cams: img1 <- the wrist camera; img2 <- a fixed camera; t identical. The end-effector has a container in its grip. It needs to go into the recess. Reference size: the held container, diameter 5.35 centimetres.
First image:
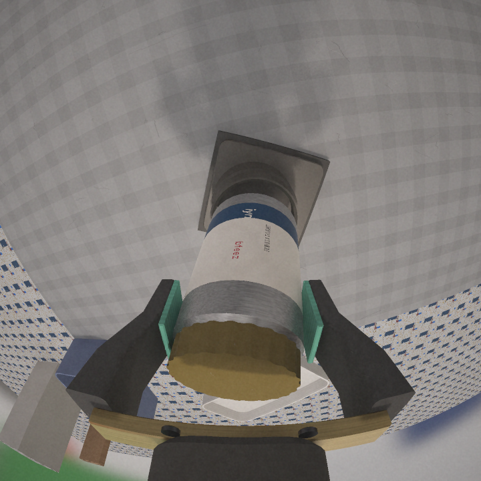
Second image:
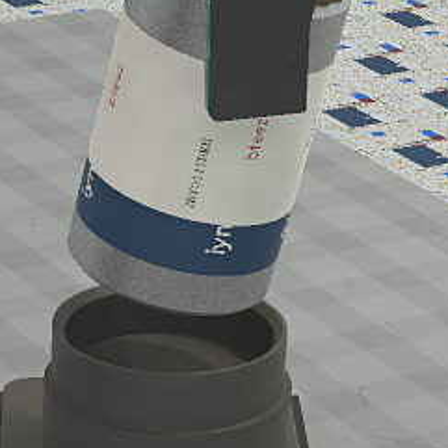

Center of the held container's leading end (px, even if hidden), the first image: (253, 229)
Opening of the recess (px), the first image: (254, 220)
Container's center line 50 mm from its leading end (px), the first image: (245, 291)
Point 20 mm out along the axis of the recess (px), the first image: (256, 234)
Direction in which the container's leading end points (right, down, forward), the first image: [0.12, -0.63, 0.77]
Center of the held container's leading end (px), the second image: (166, 268)
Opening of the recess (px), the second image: (170, 324)
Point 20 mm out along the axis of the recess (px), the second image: (172, 253)
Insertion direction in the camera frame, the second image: [-0.04, 0.89, 0.45]
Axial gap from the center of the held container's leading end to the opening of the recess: 16.8 mm
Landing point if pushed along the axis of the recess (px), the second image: (164, 327)
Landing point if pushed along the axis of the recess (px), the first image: (252, 218)

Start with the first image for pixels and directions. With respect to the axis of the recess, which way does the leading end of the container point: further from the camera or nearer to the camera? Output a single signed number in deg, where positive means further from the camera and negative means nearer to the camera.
-10

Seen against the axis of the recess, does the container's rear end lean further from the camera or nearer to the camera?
Further

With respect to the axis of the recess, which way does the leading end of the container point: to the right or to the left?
Right

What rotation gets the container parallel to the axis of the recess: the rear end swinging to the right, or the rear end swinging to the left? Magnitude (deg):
Right, 7°

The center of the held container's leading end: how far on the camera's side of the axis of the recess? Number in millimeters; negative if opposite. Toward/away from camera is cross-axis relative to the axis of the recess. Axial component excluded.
2.0

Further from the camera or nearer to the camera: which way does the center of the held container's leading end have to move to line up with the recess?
Further
